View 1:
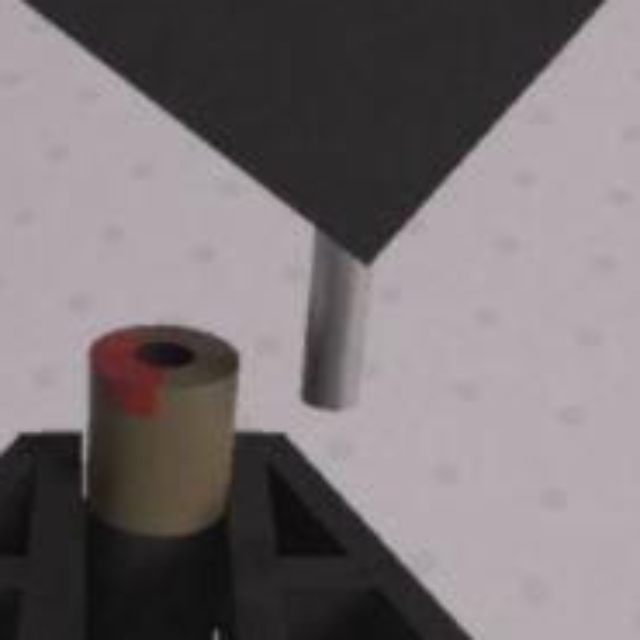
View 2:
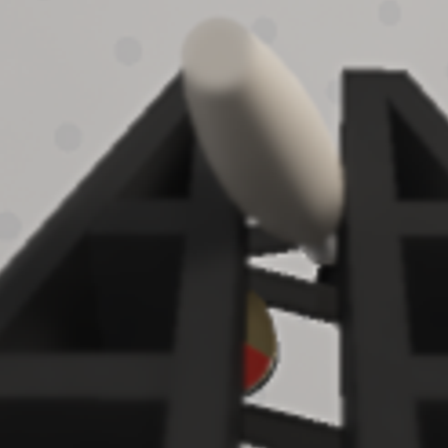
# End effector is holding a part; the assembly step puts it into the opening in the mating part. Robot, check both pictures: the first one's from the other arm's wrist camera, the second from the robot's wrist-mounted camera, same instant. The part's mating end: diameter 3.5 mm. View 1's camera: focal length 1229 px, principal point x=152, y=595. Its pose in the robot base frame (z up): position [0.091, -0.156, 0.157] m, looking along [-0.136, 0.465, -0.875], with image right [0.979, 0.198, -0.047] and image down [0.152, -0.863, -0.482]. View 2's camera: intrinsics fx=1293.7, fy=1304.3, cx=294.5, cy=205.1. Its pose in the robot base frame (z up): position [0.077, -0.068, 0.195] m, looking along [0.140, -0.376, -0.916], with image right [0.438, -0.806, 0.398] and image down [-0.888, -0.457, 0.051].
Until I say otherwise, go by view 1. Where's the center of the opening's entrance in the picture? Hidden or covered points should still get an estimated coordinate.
x=164, y=355
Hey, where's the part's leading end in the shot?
x=329, y=400
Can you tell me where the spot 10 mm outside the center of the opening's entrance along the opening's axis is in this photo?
x=173, y=195
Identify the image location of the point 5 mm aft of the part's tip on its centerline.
x=337, y=316
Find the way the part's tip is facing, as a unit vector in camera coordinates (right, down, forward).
[-0.02, 0.86, 0.50]
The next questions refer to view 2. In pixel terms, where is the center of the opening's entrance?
x=217, y=337
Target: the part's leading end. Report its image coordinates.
x=323, y=243
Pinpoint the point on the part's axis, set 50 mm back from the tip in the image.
x=242, y=98
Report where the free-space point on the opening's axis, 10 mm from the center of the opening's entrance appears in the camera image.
x=209, y=330
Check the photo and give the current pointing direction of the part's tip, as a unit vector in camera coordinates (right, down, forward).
[0.09, 0.16, 0.98]
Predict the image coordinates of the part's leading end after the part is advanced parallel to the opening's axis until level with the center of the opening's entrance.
x=322, y=244
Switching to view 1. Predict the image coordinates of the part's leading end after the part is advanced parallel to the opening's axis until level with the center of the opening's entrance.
x=328, y=408
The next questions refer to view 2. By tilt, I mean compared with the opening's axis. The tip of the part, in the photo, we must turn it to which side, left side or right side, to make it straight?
left
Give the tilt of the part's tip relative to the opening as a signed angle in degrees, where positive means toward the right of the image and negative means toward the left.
+5°
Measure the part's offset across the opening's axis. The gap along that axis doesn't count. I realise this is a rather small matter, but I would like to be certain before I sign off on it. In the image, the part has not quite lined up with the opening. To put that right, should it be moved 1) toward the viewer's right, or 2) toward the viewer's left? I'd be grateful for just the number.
2
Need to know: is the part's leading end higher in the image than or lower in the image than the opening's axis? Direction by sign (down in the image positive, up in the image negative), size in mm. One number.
-7.6
